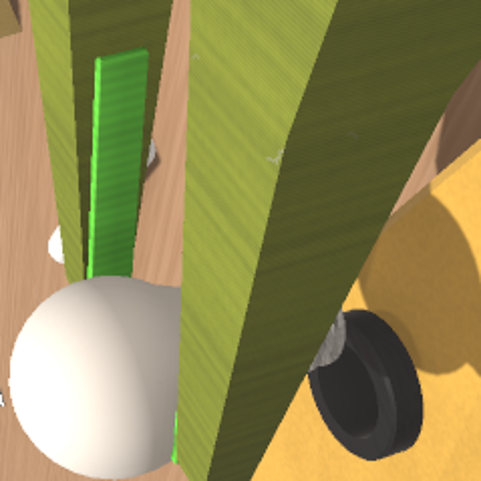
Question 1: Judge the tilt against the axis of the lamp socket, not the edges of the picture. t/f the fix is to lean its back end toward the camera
false
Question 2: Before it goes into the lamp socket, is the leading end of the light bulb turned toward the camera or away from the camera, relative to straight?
away
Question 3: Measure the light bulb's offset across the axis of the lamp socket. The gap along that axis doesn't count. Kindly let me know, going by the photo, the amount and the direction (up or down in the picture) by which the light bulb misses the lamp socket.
Up, 9.6 mm
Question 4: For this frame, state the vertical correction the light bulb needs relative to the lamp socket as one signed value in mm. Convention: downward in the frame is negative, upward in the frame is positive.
-9.6 mm
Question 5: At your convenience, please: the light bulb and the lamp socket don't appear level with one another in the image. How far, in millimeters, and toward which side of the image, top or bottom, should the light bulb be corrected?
Toward the bottom, 9.6 mm
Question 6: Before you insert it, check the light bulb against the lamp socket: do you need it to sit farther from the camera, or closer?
Farther
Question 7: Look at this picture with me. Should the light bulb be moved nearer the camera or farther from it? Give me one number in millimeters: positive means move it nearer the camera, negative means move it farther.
-12.9 mm
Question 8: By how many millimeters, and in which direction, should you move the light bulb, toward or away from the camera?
12.9 mm away from the camera
